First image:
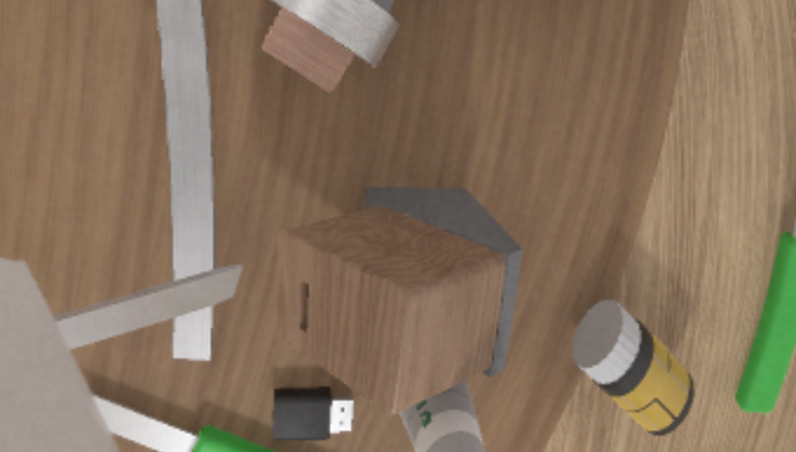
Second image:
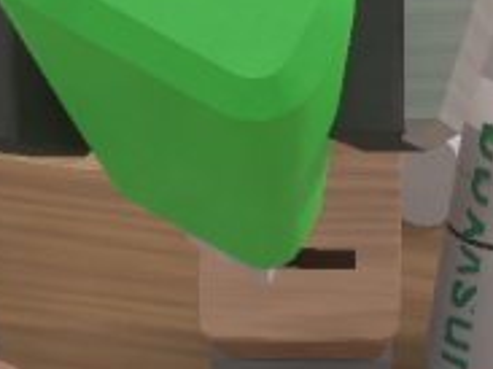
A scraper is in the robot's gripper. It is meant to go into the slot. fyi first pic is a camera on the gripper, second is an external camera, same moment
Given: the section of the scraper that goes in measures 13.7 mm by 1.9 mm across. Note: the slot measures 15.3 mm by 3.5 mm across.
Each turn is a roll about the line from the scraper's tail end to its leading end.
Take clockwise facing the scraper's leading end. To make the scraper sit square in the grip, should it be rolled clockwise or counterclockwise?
Clockwise
